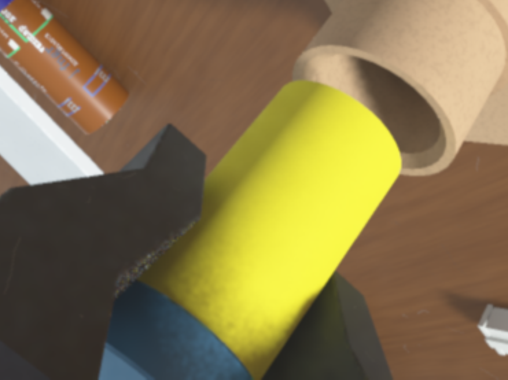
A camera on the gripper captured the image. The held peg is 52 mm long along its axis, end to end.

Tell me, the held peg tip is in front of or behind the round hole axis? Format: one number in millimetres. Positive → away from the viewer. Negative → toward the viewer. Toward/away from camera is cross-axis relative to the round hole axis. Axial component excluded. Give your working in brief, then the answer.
Tip at (336, 134), round hole at (370, 113)
Gap along the axis ≈ 8.8 mm
Pushed straight in, it lands at (361, 98)
Its miss has a component of 7.3 px toward the viewer
Scale that way ≈ 3.04 px/mm
Offset = 7.3 / 3.04 = 2.4 mm
=> -2.4

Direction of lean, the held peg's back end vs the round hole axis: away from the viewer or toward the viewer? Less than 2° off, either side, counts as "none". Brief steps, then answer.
If it were straight, the held peg would be seen about 60° from end-on
It's seen about 59° from end-on
Its back end leans 60 - 59 = 1° toward the viewer, so its tip points away from the viewer
=> none

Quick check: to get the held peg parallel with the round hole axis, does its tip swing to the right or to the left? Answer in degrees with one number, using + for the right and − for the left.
-3

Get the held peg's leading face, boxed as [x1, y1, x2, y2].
[277, 80, 400, 185]

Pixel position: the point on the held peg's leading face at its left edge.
(279, 92)

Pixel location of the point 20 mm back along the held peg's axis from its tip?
(270, 222)

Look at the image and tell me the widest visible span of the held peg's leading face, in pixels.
144

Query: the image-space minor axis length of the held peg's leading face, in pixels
73

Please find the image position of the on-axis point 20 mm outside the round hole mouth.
(313, 199)

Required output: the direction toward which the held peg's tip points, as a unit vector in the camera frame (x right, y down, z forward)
[0.56, -0.63, 0.53]
